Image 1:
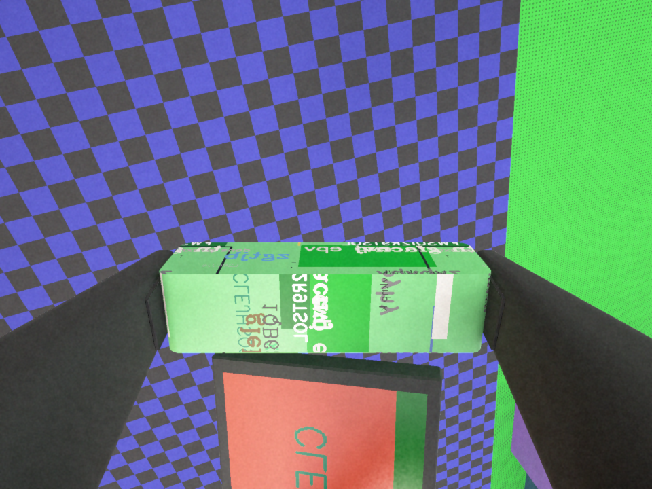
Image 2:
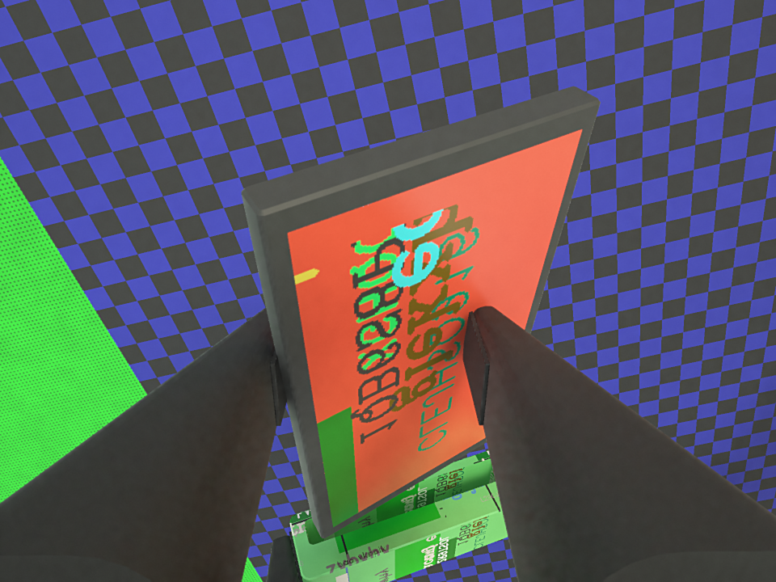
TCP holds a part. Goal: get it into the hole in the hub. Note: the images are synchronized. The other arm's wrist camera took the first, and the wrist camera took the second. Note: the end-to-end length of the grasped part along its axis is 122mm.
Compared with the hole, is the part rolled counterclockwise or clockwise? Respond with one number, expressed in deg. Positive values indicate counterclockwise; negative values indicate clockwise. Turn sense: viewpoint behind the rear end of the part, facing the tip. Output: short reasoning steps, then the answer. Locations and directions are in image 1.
Across its tip, its midline runs from (217, 350) to (440, 372)
Matched to the hole, that would run from (209, 361) to (436, 360)
So it's rolled about 12° counterclockwise
=> 12
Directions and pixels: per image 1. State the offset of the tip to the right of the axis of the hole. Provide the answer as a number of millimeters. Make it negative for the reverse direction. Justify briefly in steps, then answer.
Tip at (323, 360), hole at (329, 325)
Gap along the axis ≈ 12.8 mm
Pushed straight in, it lands at (323, 323)
Its miss has a component of 6.5 px left
Scale that way ≈ 3.46 px/mm
Offset = 6.5 / 3.46 = 1.9 mm
=> -1.9
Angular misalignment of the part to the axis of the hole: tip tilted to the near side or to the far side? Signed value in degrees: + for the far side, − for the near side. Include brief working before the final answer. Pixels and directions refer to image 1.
Tip at (323, 360)
30 mm back along its center line: (324, 446)
If it were straight, that would be at (323, 440)
The difference has a component of 6.8 px to the near side
At about 2.36 px/mm, that's 6.8 / 2.36 = 2.9 mm
Its rear end leans asin(2.9 / 30) = 6° that way, so its tip points to the far side
=> 6
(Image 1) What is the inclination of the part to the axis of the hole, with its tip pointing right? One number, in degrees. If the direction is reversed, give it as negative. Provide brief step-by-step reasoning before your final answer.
Tip at (323, 360)
30 mm back along its center line: (324, 446)
If it were straight, that would be at (323, 440)
The difference has a component of 0.9 px right
At about 3.13 px/mm, that's 0.9 / 3.13 = 0.3 mm
Its rear end leans asin(0.3 / 30) = 1° that way, so its tip points left
=> -1
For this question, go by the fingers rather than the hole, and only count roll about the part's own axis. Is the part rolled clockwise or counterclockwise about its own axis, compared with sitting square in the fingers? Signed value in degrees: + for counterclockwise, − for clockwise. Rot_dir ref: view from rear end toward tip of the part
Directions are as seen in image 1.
31
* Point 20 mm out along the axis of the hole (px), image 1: (329, 383)
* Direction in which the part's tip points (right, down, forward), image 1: [-0.01, -0.97, -0.25]
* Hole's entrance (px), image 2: (407, 498)
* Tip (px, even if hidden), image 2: (412, 473)
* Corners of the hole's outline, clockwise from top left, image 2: (303, 520), (493, 457), (505, 478), (309, 546)
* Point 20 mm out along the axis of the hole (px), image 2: (408, 466)
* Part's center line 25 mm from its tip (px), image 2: (415, 434)
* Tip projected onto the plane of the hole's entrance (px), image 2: (411, 494)
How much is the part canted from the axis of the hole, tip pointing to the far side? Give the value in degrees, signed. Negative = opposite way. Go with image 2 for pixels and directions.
5
